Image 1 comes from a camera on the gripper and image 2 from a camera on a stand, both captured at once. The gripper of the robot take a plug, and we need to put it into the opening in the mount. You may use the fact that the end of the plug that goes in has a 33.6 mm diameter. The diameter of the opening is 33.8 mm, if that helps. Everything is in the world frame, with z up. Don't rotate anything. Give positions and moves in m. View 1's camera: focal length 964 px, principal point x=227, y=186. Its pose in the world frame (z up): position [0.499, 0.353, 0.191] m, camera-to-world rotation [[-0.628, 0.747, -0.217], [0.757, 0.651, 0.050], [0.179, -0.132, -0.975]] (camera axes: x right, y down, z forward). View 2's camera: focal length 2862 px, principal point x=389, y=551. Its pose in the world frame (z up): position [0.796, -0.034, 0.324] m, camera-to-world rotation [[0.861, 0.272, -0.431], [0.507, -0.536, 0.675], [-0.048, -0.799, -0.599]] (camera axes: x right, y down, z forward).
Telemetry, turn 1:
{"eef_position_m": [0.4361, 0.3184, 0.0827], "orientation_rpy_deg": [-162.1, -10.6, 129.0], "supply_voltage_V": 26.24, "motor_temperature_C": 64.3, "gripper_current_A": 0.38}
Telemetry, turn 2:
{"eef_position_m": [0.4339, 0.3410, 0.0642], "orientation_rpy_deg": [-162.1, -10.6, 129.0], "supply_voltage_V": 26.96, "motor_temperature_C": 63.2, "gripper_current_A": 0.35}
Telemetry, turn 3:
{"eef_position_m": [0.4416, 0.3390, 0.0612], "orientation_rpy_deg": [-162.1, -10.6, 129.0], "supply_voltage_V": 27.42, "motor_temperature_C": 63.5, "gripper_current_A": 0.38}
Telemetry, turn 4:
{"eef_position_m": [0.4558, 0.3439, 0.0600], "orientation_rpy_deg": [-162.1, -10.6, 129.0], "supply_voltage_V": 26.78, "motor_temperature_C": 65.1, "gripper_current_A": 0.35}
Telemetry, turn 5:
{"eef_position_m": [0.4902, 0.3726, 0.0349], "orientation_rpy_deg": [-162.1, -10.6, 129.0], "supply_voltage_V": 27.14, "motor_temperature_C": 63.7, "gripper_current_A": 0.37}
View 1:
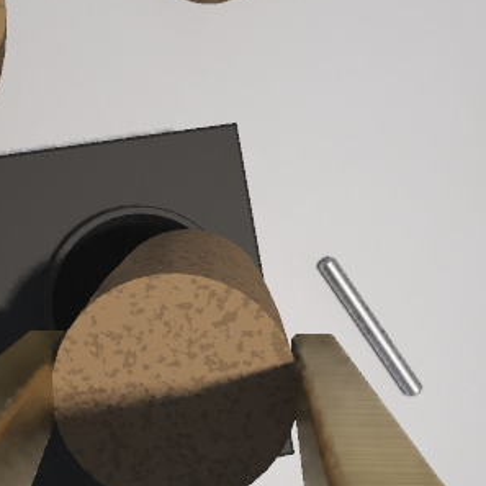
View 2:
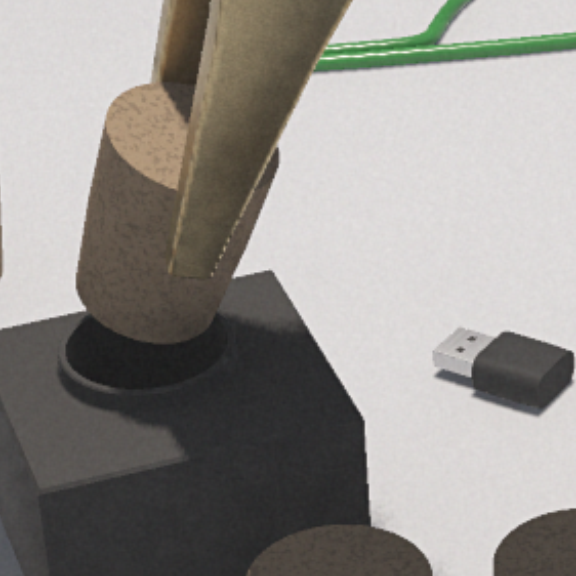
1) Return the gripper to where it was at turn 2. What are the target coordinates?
[0.4339, 0.3410, 0.0642]

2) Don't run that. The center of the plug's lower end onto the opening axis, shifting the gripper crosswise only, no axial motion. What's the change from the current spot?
[0.0043, -0.0071, 0.0000]

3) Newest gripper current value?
0.37 A
